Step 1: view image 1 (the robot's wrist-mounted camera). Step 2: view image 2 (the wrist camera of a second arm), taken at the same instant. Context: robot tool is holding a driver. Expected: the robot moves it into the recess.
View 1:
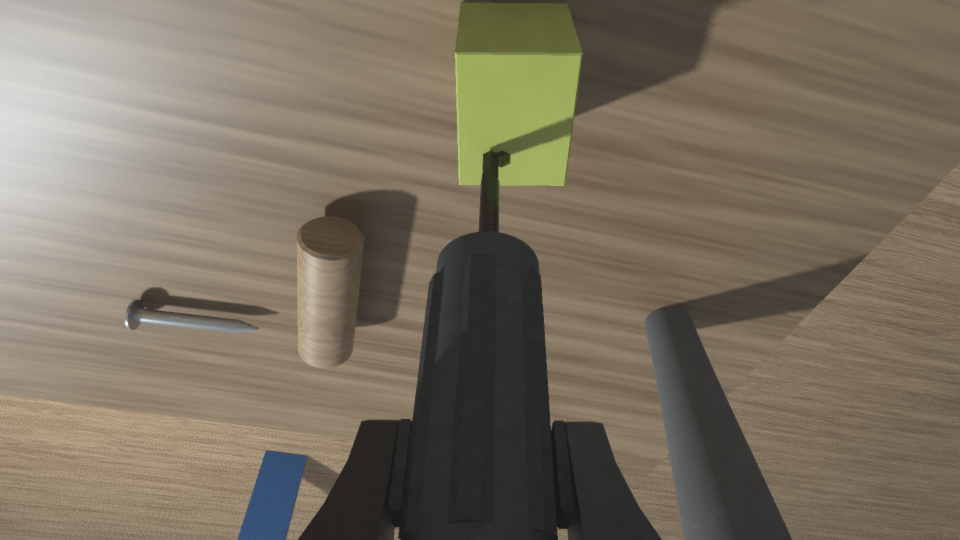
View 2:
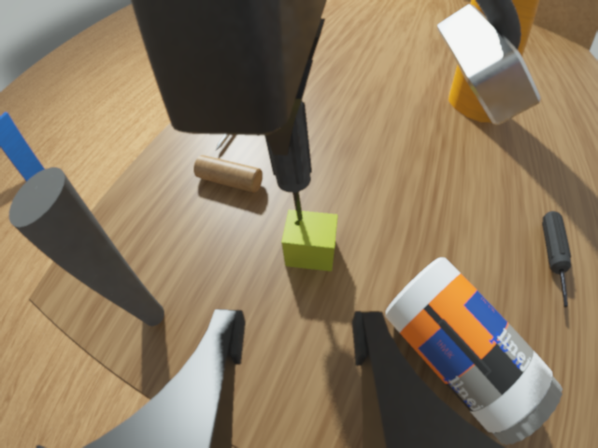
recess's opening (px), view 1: x=501, y=159
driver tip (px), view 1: x=490, y=157
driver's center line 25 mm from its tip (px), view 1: x=488, y=224
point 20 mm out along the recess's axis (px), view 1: x=503, y=206
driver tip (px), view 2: x=300, y=218
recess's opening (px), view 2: x=297, y=223
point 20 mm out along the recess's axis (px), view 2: x=296, y=204
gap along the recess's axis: 1.2 mm
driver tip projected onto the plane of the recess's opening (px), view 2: x=300, y=219
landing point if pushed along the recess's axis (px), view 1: x=490, y=154

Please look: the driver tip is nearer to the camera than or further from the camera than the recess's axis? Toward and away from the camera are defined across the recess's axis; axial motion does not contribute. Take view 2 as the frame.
further

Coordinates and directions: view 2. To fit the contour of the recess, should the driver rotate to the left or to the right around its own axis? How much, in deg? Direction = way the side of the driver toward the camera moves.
0.0 degrees
